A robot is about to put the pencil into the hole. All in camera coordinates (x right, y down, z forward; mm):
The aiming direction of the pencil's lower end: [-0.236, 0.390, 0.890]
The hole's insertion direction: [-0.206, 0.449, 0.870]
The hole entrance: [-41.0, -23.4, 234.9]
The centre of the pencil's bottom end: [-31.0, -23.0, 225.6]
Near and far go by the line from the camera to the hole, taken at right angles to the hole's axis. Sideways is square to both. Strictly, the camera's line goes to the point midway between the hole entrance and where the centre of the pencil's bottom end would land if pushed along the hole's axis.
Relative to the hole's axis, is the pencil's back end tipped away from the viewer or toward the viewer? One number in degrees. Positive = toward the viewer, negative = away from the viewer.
3.5
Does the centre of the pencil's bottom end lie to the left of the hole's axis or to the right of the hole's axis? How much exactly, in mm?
right, 8.3 mm
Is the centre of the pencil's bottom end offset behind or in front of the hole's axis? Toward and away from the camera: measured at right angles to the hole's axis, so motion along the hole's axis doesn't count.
in front
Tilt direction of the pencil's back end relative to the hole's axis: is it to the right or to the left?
right
